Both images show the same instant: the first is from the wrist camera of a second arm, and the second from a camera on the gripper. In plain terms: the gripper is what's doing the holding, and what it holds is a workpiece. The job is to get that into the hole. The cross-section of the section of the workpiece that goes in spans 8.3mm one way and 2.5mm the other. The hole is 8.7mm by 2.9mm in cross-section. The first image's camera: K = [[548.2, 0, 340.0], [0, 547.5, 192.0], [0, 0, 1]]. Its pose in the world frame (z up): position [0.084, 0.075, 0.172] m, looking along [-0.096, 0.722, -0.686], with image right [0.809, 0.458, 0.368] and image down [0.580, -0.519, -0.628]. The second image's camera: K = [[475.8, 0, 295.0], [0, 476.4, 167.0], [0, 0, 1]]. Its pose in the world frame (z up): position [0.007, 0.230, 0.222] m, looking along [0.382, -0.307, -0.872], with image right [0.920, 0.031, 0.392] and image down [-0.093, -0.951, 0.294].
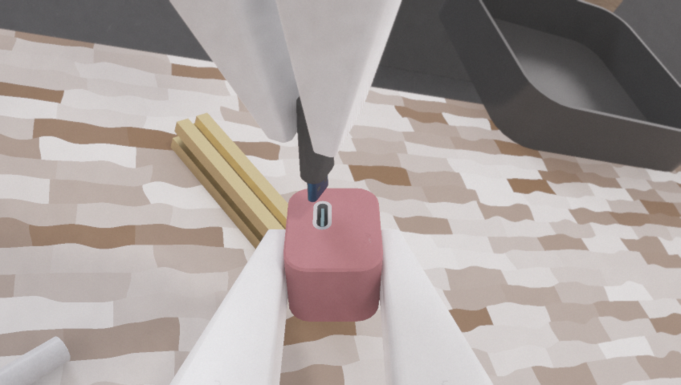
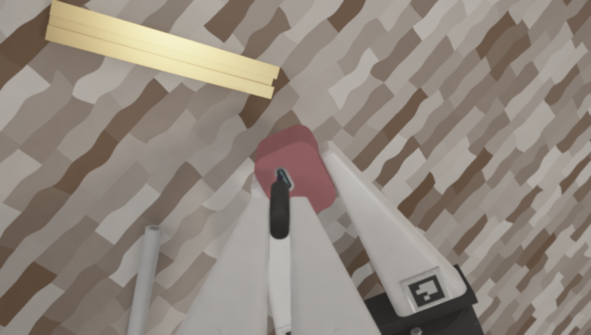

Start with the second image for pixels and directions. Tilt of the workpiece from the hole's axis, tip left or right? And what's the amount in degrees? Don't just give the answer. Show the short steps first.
Tip at (280, 184)
20 mm back along its center line: (279, 212)
If it were straight, that would be at (279, 212)
The difference has a component of 0.0 px left
At about 3.16 px/mm, that's 0.0 / 3.16 = 0.0 mm
Its rear end leans asin(0.0 / 20) = 0° that way
Answer: 0°
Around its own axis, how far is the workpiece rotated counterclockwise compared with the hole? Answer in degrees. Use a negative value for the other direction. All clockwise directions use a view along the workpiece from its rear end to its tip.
-26
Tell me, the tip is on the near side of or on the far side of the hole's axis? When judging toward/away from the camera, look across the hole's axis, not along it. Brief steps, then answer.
The second image: tip at (280, 184), hole at (284, 179)
The first image: tip at (318, 192), hole at (322, 215)
Let g be the gap along the axis, d the offset away from the second image's camera, and s the offset to the right in the second image
s ≈ -1.4 mm
In the second image it looks 2.1 mm out along the axis: 0.42 g + 0.91 d + 0.01 s = 2.1
In the first image it looks 5.7 mm out along the axis: 0.72 g - 0.61 d - 0.34 s = 5.7
Solving: g = 6.6 mm, d = -0.7 mm
Answer: Near side
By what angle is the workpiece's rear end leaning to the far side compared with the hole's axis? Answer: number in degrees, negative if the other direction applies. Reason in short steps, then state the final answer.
Tip at (280, 184)
20 mm back along its center line: (279, 212)
If it were straight, that would be at (279, 212)
The difference has a component of 0.0 px to the far side
At about 2.79 px/mm, that's 0.0 / 2.79 = 0.0 mm
Its rear end leans asin(0.0 / 20) = 0° that way
Answer: 0
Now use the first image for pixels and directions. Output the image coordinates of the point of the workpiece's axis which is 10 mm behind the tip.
(317, 161)
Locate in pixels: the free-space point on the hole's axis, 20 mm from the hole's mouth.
(320, 153)
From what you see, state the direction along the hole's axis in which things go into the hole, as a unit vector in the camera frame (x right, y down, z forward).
[0.00, 0.74, 0.67]
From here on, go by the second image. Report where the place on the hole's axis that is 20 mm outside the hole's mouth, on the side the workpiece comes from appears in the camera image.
(284, 204)
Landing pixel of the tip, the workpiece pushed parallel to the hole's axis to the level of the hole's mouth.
(280, 177)
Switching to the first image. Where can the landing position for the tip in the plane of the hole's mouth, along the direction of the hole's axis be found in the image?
(318, 211)
